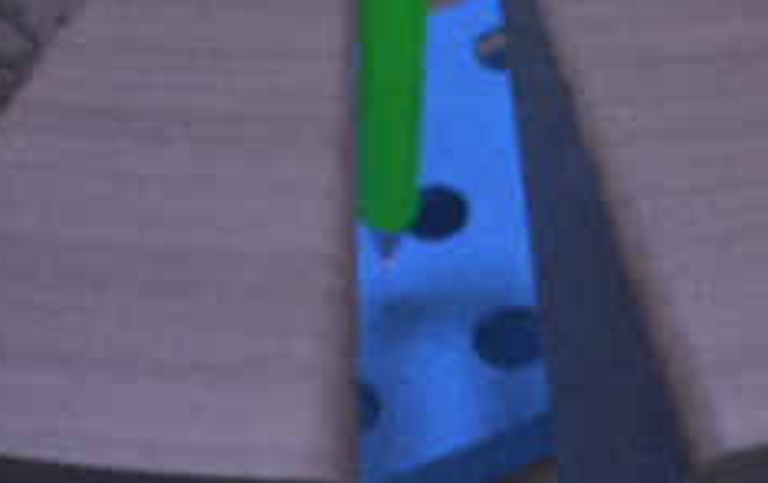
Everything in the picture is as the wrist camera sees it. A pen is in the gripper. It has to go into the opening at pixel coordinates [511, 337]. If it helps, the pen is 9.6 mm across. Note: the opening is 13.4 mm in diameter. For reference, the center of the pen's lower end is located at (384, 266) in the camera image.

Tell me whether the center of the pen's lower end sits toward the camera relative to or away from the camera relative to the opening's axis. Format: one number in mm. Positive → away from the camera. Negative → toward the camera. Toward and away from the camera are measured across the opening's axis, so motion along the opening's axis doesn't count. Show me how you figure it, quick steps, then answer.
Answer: Bottom at (384, 266), opening at (511, 337)
Gap along the axis ≈ 15.3 mm
Pushed straight in, it lands at (393, 309)
Its miss has a component of 43.1 px away from the camera
Scale that way ≈ 4.81 px/mm
Offset = 43.1 / 4.81 = 9.0 mm
=> 9.0
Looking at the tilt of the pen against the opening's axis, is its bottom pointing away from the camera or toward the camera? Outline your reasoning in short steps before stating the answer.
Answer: Bottom at (384, 266)
50 mm back along its center line: (391, 45)
If it were straight, that would be at (346, 79)
The difference has a component of 32.3 px away from the camera
At about 5.32 px/mm, that's 32.3 / 5.32 = 6.1 mm
Its rear end leans asin(6.1 / 50) = 7° that way, so its bottom points toward the camera
=> Toward
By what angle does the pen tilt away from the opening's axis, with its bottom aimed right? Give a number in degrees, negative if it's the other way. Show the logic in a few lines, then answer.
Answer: Bottom at (384, 266)
50 mm back along its center line: (391, 45)
If it were straight, that would be at (346, 79)
The difference has a component of 47.0 px right
At about 7.34 px/mm, that's 47.0 / 7.34 = 6.4 mm
Its rear end leans asin(6.4 / 50) = 7° that way, so its bottom points left
=> -7
